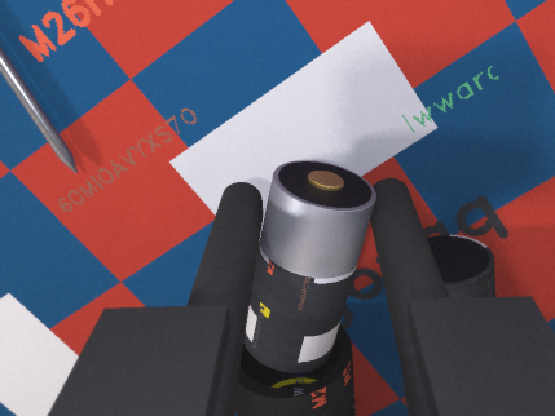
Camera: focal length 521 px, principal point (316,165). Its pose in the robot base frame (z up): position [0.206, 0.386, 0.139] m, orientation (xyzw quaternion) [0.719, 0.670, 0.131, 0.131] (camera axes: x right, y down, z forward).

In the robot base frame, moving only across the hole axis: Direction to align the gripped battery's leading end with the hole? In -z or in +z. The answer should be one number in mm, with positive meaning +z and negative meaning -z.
+0.8
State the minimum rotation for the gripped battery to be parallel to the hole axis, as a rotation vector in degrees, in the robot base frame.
[0, -3, 16]
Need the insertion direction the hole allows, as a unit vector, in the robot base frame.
[1.00, 0.00, 0.00]
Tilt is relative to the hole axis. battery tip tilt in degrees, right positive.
-15
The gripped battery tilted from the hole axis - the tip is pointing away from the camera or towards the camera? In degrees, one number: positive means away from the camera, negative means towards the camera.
+5
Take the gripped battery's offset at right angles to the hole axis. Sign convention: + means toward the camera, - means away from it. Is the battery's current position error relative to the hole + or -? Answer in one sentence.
The error is -.
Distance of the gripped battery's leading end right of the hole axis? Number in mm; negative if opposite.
-0.4
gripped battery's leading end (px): (287,337)
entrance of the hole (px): (290,349)
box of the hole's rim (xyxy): [239, 317, 340, 388]
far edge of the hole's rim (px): (286,318)
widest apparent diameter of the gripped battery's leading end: 92 px
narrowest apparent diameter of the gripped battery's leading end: 65 px
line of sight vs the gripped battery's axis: 48°
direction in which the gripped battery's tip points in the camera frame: [-0.21, 0.89, 0.40]
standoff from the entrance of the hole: 3.5 mm
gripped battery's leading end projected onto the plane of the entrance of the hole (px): (288,347)
